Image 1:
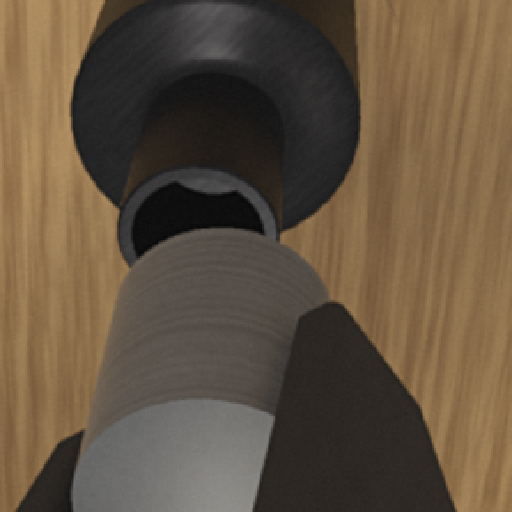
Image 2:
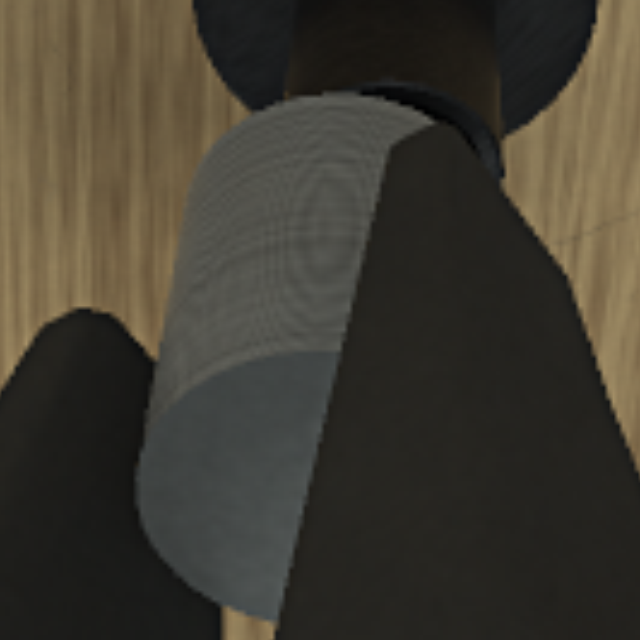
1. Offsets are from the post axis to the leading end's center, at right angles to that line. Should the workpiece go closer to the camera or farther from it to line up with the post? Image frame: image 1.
Closer
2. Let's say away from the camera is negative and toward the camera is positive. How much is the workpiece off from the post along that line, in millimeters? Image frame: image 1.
-3 mm
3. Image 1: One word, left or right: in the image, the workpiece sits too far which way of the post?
right
